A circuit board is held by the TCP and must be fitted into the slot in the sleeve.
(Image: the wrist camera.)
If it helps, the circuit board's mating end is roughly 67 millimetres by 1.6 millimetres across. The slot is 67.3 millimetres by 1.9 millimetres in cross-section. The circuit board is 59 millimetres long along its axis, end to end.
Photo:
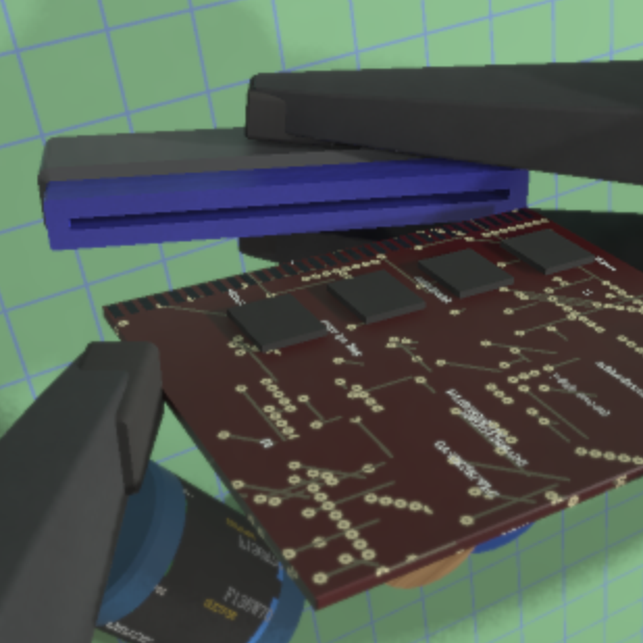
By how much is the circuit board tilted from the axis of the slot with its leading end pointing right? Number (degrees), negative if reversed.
-18

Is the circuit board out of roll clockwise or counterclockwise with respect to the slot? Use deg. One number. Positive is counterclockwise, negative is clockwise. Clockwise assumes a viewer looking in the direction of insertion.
0

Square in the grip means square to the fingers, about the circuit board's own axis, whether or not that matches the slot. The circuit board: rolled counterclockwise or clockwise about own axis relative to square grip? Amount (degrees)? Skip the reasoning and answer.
0°

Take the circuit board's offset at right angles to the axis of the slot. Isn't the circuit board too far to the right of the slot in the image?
Yes

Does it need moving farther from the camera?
No.

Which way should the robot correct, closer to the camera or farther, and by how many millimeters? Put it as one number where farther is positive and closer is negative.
-1.7 mm

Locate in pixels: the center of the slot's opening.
(297,208)

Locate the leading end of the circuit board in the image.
(336,255)

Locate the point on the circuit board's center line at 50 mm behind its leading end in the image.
(562,438)

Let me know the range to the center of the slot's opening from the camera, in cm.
16.1 cm

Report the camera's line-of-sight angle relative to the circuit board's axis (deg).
38°

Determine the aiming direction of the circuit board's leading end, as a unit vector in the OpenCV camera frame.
[-0.52, -0.41, 0.75]

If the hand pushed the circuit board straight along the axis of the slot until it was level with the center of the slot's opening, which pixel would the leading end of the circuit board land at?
(320,212)

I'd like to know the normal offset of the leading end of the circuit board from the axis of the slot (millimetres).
3.5 mm
